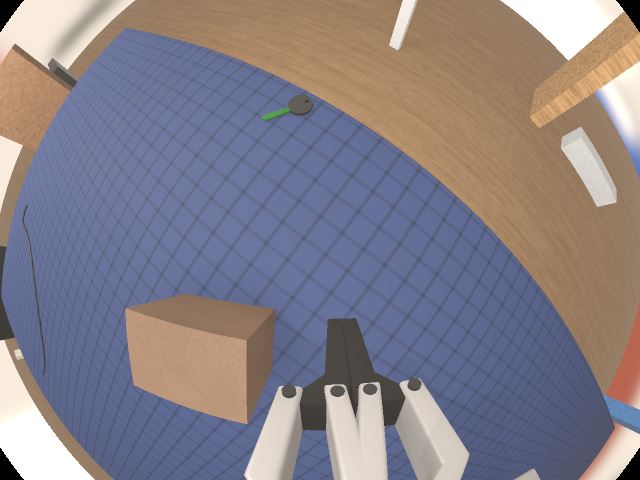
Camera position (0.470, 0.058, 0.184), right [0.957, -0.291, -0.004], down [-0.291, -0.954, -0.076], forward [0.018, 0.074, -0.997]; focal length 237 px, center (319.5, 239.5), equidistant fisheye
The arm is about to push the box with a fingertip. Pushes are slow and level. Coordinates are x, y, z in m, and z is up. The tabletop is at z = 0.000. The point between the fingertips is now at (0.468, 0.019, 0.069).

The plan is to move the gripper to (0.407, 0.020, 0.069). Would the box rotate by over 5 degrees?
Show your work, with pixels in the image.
The push goes from (341, 332) to (230, 358).
In the image, it goes mostly left.
The center of mass is at (206, 347). Projected to the push's height, it's at (184, 364).
The push's line passes through the center of mass.
Pushing left, through the center of mass, slides it with almost no turn.
Answer: No.

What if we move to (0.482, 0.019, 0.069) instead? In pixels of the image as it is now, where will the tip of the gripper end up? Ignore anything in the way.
(368, 324)

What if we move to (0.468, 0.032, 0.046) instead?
(332, 301)

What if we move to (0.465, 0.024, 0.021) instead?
(329, 306)

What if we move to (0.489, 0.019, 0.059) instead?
(376, 315)

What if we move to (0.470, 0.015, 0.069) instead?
(346, 339)

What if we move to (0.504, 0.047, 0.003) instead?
(367, 258)

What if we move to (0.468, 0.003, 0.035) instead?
(344, 339)
